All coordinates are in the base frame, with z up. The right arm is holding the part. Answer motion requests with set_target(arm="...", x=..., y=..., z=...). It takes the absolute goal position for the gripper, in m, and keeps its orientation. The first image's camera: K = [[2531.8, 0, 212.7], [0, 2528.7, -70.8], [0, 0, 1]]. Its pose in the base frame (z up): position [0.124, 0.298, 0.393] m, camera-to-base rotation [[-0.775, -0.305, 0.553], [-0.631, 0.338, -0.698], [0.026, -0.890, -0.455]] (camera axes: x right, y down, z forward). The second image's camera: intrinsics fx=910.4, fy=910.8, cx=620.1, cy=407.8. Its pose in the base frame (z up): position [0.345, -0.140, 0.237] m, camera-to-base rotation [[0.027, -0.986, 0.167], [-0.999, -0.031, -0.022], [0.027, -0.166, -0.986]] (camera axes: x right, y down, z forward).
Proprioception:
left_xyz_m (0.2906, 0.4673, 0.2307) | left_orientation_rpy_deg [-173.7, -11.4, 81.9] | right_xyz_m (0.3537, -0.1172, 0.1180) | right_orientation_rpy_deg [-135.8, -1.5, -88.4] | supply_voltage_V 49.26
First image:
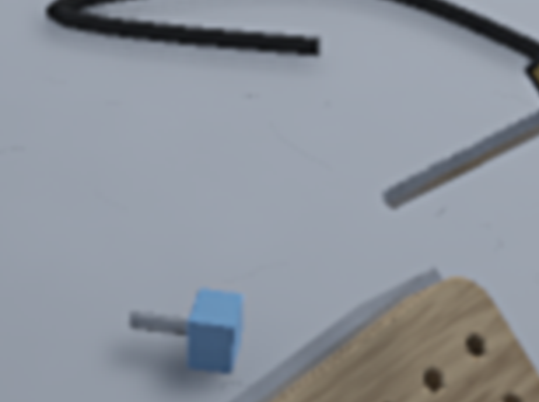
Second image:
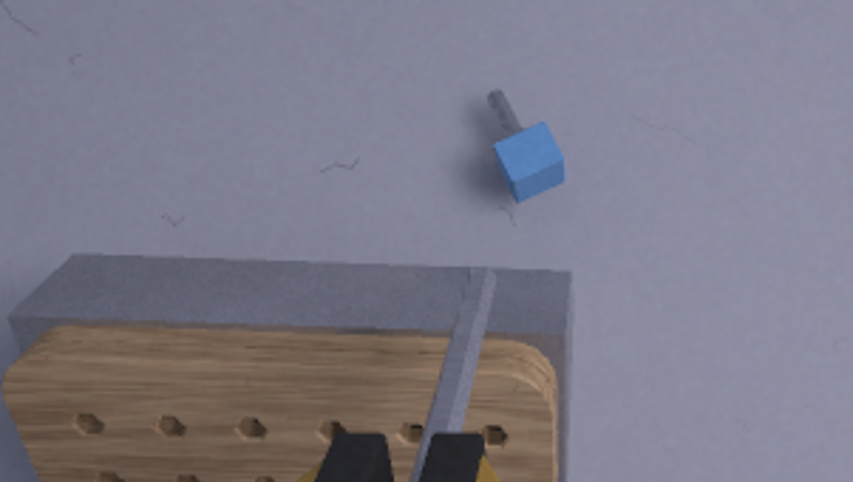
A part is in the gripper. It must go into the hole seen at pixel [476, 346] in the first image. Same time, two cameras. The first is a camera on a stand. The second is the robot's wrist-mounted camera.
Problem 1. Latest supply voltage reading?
49.26 V
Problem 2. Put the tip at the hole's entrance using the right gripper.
set_target(arm="right", x=0.3271, y=-0.1173, z=0.0889)
